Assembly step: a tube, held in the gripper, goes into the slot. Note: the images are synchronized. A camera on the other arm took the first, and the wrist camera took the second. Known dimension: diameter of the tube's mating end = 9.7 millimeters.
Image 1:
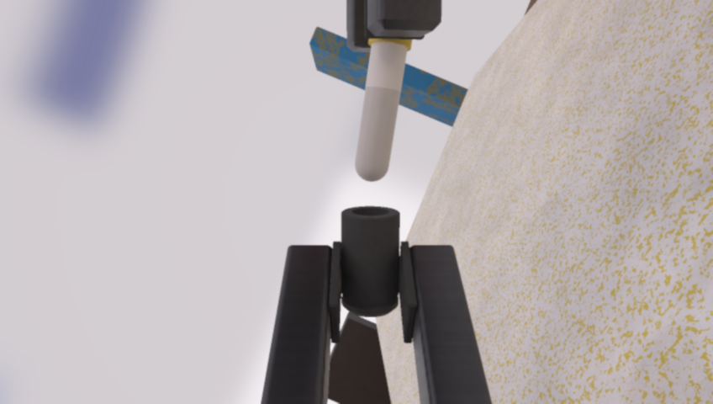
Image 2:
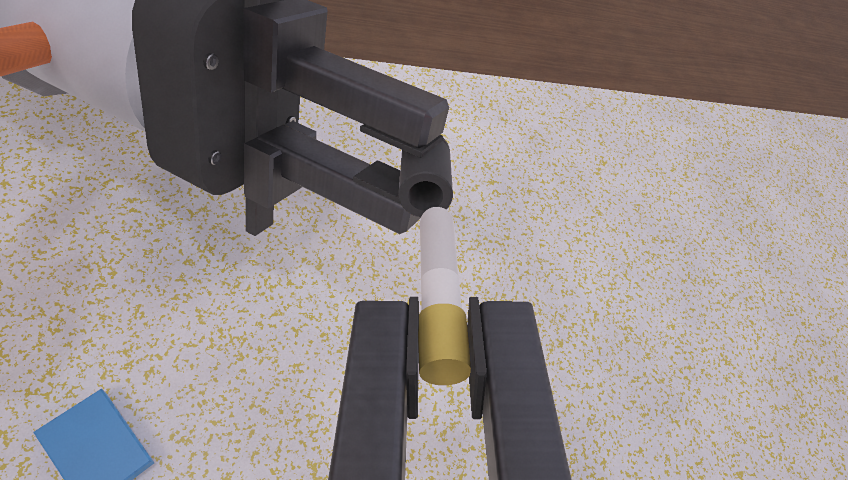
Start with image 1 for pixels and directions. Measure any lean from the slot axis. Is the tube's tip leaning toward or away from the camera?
It's leaning toward the camera.

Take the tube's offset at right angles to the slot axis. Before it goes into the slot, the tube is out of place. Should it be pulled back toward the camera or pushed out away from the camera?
Pulled back

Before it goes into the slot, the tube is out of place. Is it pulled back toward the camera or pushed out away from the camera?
Pushed out

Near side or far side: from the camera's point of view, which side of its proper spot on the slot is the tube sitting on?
Far side

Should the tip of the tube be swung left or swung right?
It should be swung right.
